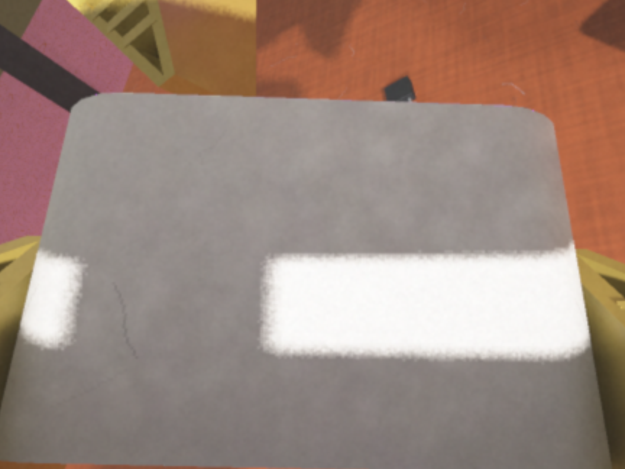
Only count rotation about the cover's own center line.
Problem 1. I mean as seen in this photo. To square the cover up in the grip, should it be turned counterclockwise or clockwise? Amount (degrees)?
0°
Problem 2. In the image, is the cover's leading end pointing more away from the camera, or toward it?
away
